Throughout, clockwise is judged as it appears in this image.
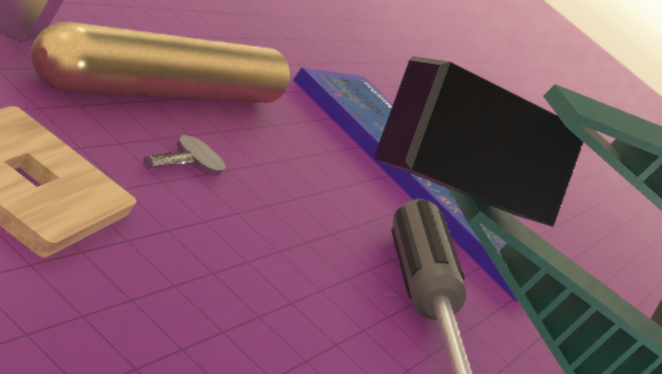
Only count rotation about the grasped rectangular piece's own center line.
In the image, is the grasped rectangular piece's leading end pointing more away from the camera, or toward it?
toward

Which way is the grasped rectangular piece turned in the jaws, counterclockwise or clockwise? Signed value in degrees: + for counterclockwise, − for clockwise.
28

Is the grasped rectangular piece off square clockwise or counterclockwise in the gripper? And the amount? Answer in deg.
counterclockwise, 28 degrees
